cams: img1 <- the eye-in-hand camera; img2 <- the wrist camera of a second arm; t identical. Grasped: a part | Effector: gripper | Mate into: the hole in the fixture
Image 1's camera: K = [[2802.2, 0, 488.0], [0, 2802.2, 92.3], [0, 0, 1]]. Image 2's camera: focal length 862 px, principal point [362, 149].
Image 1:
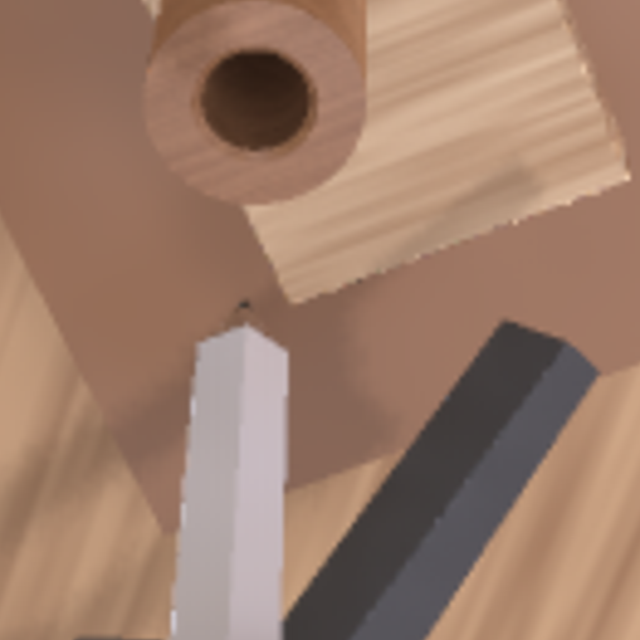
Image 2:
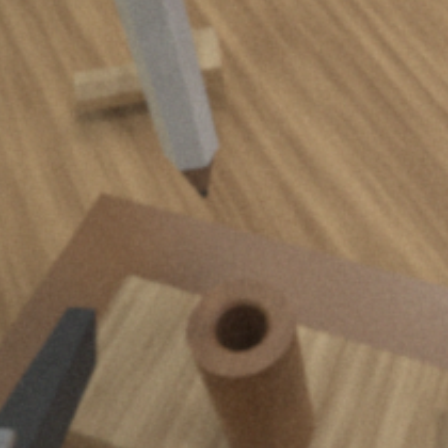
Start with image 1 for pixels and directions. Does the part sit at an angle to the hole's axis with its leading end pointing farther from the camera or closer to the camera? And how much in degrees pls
0°
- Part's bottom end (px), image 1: [244, 304]
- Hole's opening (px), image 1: [255, 104]
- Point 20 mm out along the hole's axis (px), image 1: [247, 190]
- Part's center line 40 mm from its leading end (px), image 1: [228, 567]
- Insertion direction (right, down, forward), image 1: [-0.04, -0.39, 0.92]
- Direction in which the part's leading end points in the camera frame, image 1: [-0.05, -0.39, 0.92]
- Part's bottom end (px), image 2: [204, 196]
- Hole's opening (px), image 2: [240, 325]
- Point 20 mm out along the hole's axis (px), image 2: [223, 271]
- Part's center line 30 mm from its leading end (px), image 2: [166, 61]
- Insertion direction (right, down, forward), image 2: [0.04, 0.64, 0.76]
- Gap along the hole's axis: 42.2 mm
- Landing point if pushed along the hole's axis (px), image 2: [242, 324]
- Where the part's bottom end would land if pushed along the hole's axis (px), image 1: [260, 105]
